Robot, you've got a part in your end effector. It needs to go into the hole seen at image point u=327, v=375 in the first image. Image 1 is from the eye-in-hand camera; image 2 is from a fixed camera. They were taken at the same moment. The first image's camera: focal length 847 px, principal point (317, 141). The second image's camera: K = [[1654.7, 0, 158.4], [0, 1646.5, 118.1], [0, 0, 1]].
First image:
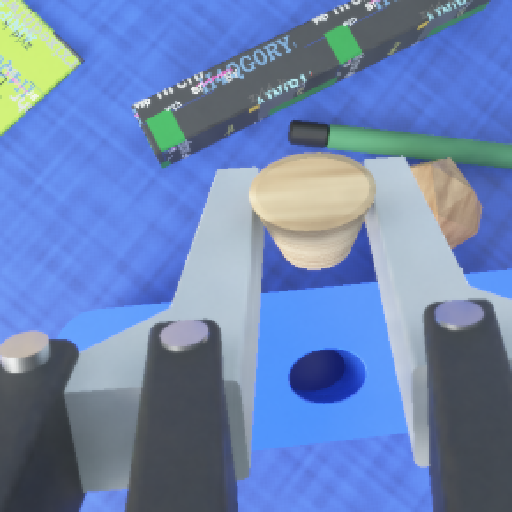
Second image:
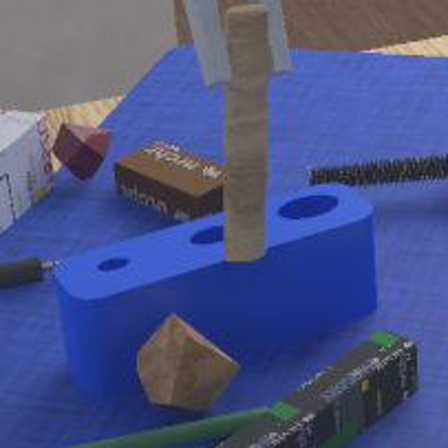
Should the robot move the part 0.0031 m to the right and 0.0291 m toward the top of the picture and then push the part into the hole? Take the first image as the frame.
No. That move goes the wrong way. Tilt the part's tail end 5.7° to the right, pivoting on its leading end. Move the part 0.0031 m to the right and 0.0291 m toward the bottom of the picture. Then push it straight in.
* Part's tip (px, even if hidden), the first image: (316, 248)
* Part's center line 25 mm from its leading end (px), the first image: (316, 238)
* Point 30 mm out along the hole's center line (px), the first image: (344, 383)
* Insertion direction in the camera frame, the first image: [-0.09, 0.22, 0.97]
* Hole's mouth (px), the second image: (212, 234)
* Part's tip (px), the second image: (244, 256)
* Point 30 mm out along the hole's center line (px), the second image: (205, 164)
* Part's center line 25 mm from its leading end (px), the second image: (245, 194)
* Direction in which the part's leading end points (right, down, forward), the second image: [0.01, 0.93, 0.38]
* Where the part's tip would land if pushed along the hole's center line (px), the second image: (245, 267)
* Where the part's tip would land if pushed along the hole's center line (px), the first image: (314, 249)
